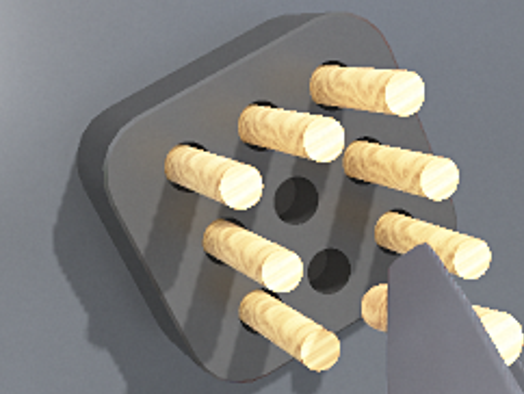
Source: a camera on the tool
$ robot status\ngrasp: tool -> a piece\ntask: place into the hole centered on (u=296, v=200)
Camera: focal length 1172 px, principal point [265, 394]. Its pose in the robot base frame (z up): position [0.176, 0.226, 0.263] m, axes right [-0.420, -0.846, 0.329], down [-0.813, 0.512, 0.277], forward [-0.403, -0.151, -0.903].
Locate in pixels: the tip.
[382, 307]
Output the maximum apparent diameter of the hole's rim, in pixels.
49 px
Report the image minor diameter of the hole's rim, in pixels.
44 px
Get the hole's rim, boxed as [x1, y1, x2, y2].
[273, 176, 318, 224]
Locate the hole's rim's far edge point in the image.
[316, 209]
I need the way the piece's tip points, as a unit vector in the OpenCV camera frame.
[-0.22, -0.17, 0.96]
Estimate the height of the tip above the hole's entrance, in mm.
41 mm
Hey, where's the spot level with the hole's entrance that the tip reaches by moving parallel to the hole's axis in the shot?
[285, 258]
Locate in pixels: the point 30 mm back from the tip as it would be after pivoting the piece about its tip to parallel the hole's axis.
[487, 359]
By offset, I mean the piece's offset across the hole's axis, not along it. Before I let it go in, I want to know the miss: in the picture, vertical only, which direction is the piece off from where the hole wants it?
Down
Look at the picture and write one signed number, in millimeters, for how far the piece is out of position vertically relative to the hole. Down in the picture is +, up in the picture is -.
+10 mm
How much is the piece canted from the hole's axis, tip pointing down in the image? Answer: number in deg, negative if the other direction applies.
4
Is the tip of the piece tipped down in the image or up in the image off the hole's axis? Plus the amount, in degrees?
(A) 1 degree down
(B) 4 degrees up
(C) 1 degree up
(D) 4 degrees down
D
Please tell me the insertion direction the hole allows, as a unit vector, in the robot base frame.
[0.00, 0.00, -1.00]
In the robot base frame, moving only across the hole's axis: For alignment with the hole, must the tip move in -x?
no
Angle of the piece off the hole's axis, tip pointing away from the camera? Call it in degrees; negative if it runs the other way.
9
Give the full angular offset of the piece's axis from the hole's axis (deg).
9 degrees
